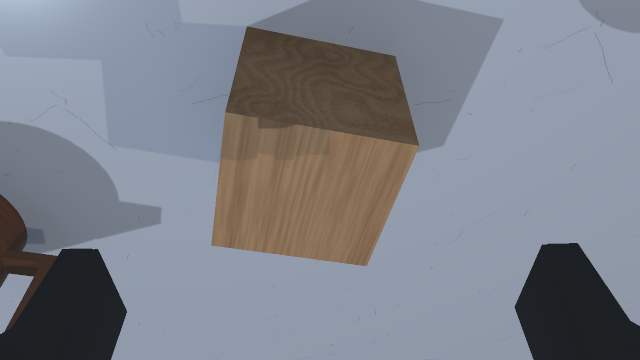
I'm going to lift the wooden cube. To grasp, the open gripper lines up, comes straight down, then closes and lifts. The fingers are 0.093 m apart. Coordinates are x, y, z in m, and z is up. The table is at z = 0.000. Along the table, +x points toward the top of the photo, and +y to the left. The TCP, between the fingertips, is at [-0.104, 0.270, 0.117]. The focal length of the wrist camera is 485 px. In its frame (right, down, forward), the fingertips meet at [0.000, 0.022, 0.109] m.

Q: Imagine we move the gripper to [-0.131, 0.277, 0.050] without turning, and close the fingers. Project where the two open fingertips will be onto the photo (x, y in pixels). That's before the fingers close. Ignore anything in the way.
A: [172, 178] and [426, 175]

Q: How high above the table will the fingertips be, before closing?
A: 0.050 m

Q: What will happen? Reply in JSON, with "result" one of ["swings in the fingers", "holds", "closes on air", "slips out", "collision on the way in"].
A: {"result": "holds"}

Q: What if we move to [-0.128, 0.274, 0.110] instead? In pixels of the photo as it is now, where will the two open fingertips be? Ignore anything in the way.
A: [132, 316] and [477, 312]

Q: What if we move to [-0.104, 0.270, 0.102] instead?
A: [133, 231] and [506, 227]

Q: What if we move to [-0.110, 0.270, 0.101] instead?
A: [139, 245] and [500, 241]

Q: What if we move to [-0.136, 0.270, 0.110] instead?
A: [153, 333] and [486, 329]

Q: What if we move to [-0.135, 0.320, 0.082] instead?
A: [18, 253] and [308, 250]
